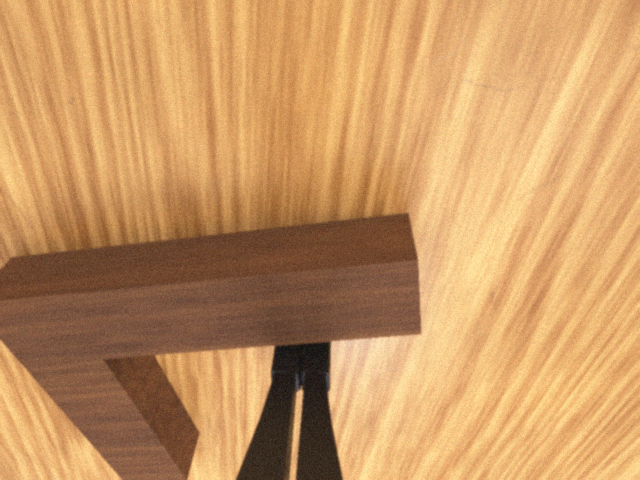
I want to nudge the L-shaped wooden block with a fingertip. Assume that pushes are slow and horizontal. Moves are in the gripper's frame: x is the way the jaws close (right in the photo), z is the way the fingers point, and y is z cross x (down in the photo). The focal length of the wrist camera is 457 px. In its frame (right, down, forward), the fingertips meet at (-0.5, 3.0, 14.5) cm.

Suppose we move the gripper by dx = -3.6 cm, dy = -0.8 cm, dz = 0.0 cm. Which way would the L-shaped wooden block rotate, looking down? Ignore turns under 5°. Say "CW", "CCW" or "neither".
CCW
